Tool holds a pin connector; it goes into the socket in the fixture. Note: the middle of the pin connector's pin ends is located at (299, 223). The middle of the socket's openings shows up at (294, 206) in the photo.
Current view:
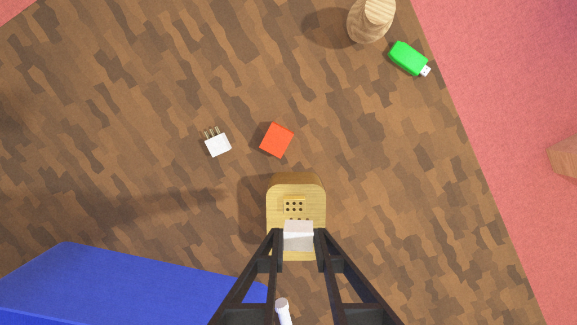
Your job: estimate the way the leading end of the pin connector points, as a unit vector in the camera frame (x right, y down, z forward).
[0.07, -0.22, 0.97]
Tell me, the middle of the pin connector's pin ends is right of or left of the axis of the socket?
right
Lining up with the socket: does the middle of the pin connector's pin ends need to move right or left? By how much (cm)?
0.28 cm left
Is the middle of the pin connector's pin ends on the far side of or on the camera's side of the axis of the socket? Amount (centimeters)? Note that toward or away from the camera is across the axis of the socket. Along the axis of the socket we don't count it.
0.50 cm to the camera's side
